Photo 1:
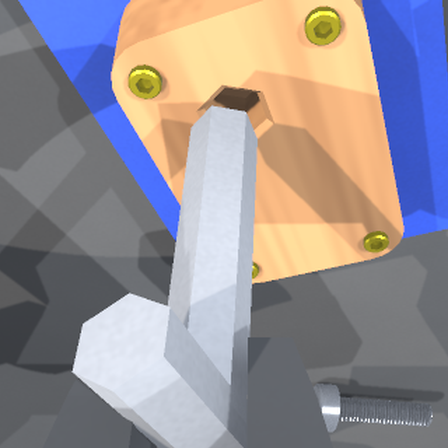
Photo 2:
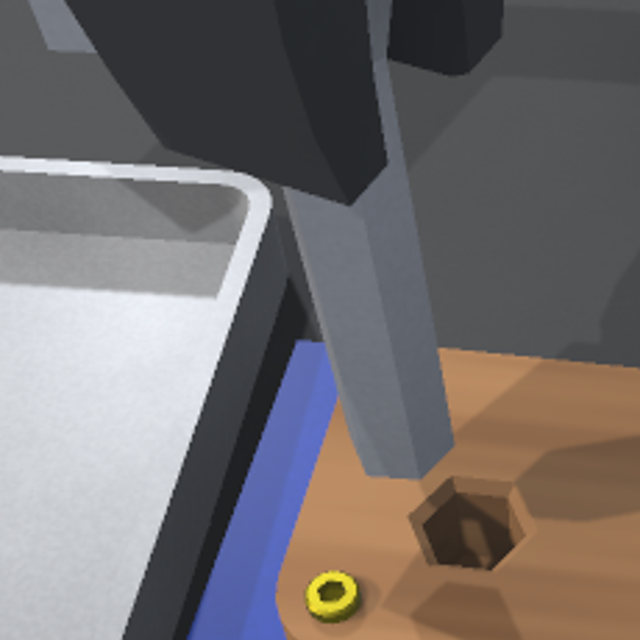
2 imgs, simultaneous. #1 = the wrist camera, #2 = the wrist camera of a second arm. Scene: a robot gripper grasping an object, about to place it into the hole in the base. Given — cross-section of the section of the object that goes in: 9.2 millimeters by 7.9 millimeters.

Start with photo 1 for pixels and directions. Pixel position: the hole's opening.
(236, 117)

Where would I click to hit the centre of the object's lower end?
(224, 130)

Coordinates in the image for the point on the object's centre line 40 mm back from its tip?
(203, 386)

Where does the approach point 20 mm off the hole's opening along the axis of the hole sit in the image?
(235, 214)

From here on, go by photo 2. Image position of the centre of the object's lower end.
(403, 445)

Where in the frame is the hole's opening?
(472, 523)

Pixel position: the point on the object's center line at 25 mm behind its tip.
(354, 226)

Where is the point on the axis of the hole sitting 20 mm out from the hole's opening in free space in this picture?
(456, 370)

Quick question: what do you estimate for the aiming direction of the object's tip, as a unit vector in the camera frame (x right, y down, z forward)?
[0.03, 0.58, 0.81]

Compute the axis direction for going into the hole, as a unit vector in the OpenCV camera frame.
[0.00, 0.61, 0.80]

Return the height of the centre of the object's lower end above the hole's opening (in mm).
9.5 mm

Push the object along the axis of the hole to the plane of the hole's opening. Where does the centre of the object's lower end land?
(414, 513)

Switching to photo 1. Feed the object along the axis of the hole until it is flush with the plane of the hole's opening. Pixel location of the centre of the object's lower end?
(225, 87)

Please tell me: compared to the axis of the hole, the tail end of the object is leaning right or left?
left

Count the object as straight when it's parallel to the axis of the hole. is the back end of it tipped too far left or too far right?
left

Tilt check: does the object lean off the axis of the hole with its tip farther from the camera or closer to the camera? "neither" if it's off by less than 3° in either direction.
neither

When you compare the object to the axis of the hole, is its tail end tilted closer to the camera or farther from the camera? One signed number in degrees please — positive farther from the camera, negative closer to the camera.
-1

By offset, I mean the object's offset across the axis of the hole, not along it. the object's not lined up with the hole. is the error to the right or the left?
to the left

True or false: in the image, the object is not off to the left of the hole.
False

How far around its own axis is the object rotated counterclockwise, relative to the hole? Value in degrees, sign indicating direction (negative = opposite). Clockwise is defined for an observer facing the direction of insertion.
+1

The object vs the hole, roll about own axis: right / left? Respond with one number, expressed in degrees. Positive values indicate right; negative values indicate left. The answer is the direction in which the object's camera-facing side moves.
-1

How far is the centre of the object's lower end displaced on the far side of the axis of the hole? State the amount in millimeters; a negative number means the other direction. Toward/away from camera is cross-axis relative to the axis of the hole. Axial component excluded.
-5.3

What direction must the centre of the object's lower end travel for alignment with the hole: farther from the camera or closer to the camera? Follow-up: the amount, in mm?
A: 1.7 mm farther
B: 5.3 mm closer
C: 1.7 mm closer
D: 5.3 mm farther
D

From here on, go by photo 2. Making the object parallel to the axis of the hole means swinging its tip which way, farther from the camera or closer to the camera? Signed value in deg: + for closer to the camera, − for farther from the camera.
+1
